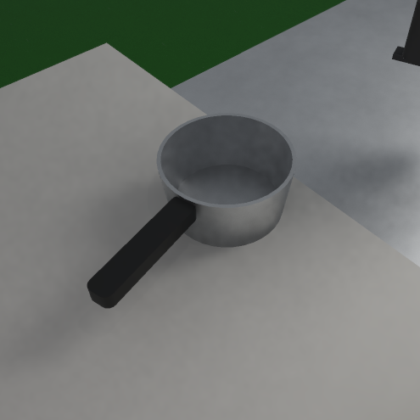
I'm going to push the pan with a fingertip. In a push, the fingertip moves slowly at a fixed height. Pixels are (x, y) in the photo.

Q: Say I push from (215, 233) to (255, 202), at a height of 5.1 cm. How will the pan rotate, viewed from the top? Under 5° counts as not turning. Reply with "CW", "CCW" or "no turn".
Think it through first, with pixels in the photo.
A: In the photo, it goes mostly right.
The center of mass is at (222, 190). Projected to the push's height, it's at (221, 168).
The push's line passes below the center of mass.
Pushing right, below the center of mass, turns it counterclockwise.
Answer: CCW
